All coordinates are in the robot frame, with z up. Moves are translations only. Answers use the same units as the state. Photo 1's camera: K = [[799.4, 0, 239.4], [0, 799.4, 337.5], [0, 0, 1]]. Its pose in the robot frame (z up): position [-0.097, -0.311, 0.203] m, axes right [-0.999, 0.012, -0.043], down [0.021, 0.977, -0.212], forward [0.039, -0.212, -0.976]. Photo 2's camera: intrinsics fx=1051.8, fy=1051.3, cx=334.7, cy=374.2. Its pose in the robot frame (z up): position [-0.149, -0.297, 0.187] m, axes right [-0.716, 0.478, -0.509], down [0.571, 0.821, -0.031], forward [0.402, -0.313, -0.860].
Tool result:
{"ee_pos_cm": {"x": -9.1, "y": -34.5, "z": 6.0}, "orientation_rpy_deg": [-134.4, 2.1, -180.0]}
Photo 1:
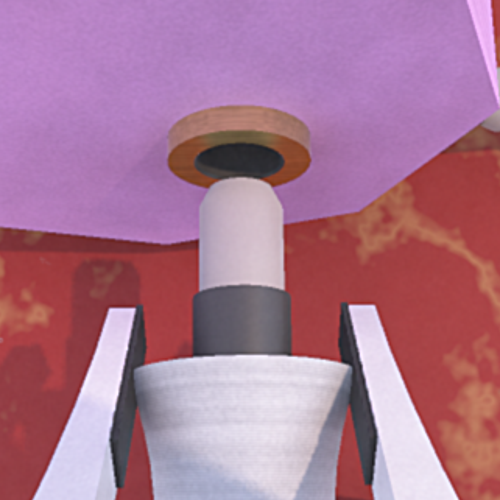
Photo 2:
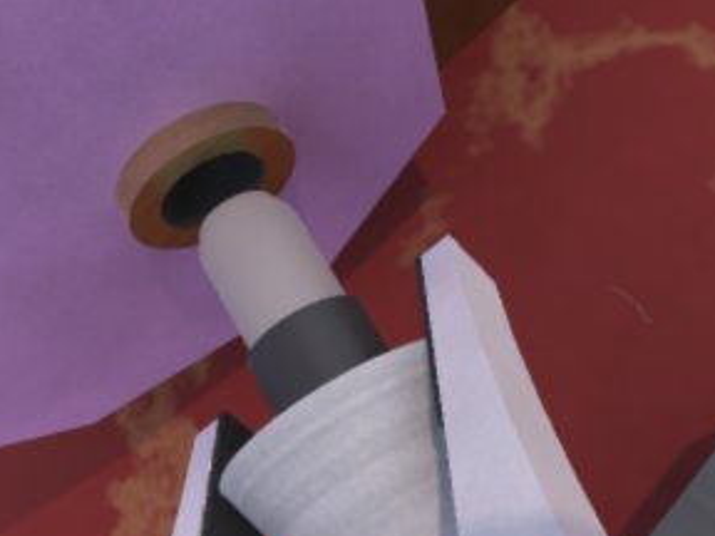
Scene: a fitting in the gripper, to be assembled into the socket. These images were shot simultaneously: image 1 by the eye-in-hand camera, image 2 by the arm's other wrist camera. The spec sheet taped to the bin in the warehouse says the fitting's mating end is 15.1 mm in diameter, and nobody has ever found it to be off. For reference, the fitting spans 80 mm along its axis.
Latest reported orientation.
[-134.4, 2.1, -180.0]
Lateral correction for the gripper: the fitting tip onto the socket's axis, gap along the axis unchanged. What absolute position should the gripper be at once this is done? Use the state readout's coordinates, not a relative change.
{"x": -9.1, "y": -34.5, "z": 6.2}
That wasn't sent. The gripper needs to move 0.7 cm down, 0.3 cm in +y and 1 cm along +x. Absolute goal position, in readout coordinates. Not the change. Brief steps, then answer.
Now at {"x": -9.1, "y": -34.5, "z": 6.0}
Move by {"x": 1.0, "y": 0.3, "z": -0.7}
x: -9.1 + 1.0 = -8.1
y: -34.5 + 0.3 = -34.2
z: 6.0 - 0.7 = 5.3
So: {"x": -8.1, "y": -34.2, "z": 5.3}
